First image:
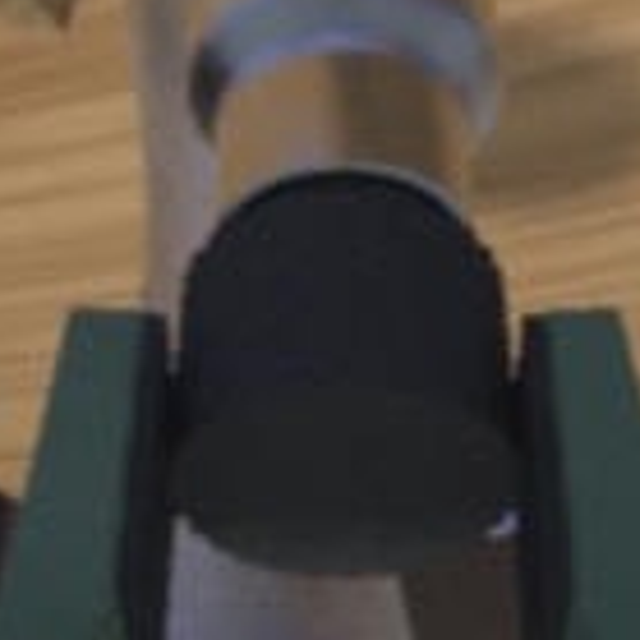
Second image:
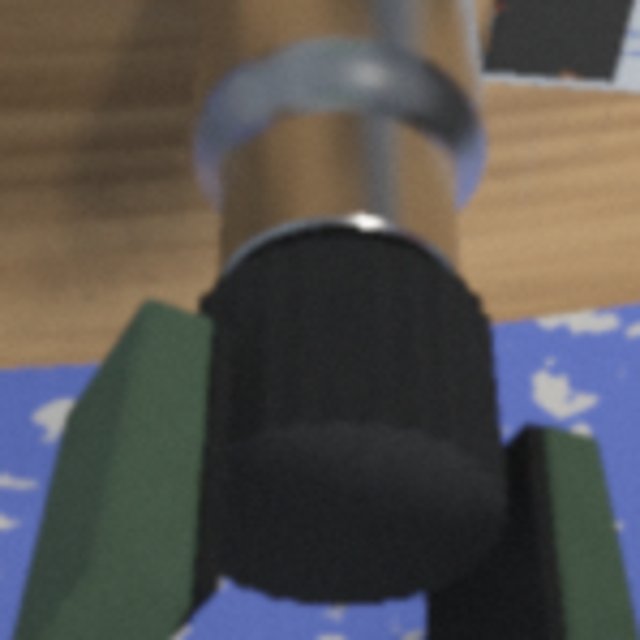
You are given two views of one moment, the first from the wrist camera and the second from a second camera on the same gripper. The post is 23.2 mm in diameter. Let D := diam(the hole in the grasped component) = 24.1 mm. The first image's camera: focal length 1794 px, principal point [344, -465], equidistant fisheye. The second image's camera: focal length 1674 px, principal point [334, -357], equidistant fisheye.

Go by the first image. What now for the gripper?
It's lined up and straight, so push it straight on.
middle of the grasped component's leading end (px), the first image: [343, 298]
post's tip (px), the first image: [343, 255]
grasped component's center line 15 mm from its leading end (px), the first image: [344, 436]
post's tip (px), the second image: [339, 305]
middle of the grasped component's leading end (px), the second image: [340, 342]
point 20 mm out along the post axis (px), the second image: [339, 474]
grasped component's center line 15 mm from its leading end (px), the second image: [340, 470]
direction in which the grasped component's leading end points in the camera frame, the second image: [0.01, -0.42, 0.91]
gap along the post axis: 4.9 mm
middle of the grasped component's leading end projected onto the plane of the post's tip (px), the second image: [340, 304]
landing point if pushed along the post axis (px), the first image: [343, 257]
